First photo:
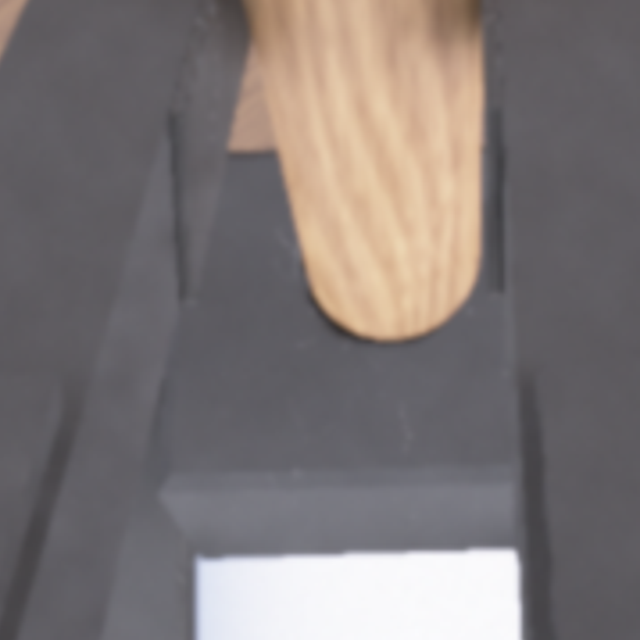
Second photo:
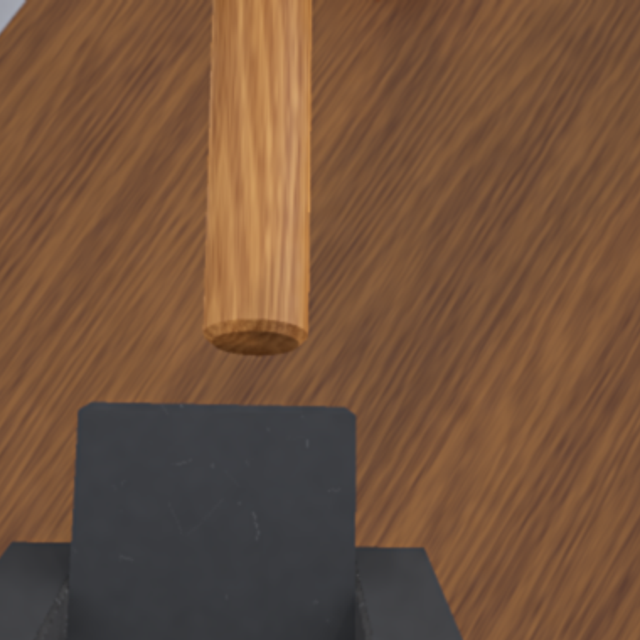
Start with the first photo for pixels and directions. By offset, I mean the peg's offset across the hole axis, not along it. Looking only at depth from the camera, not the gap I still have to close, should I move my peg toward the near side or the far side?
Toward the far side.

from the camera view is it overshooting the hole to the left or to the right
to the right

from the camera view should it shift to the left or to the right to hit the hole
to the left
